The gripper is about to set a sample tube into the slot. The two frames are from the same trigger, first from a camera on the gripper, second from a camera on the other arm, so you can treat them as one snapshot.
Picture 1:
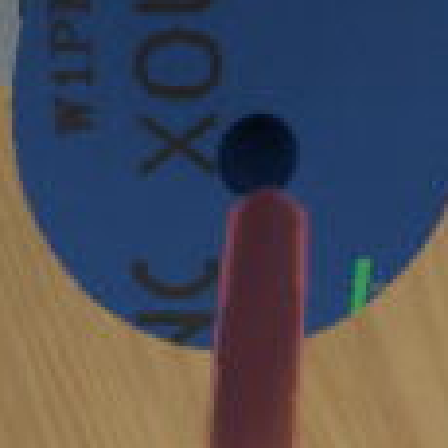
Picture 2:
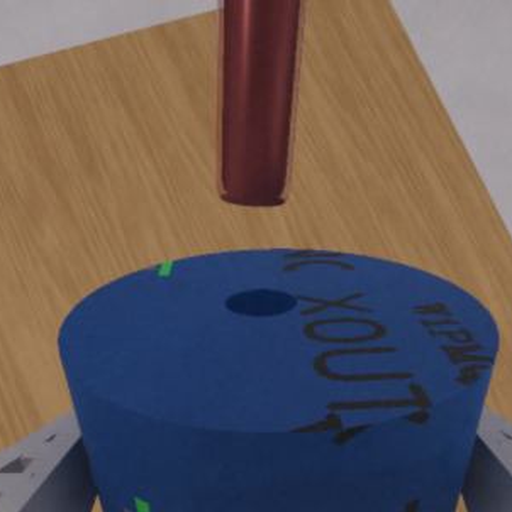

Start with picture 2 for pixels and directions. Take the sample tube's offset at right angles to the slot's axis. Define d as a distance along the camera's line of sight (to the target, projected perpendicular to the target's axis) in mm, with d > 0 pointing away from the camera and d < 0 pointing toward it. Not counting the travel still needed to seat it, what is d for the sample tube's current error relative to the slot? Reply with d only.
1.3
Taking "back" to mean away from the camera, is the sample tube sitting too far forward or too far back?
too far back
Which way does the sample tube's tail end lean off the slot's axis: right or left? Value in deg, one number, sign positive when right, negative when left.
5
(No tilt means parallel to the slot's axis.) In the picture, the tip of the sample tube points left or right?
left
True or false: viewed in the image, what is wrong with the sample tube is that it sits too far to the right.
False
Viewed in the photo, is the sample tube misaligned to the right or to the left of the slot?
Left
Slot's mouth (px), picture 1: (257, 157)
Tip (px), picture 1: (267, 225)
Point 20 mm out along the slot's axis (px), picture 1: (265, 252)
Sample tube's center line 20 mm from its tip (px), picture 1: (259, 329)
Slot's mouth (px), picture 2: (261, 302)
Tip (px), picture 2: (252, 199)
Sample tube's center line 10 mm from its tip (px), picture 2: (257, 96)
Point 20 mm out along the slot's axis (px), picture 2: (256, 117)
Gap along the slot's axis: 11.8 mm
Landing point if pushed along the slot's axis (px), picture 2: (255, 298)
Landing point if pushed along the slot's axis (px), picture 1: (262, 170)
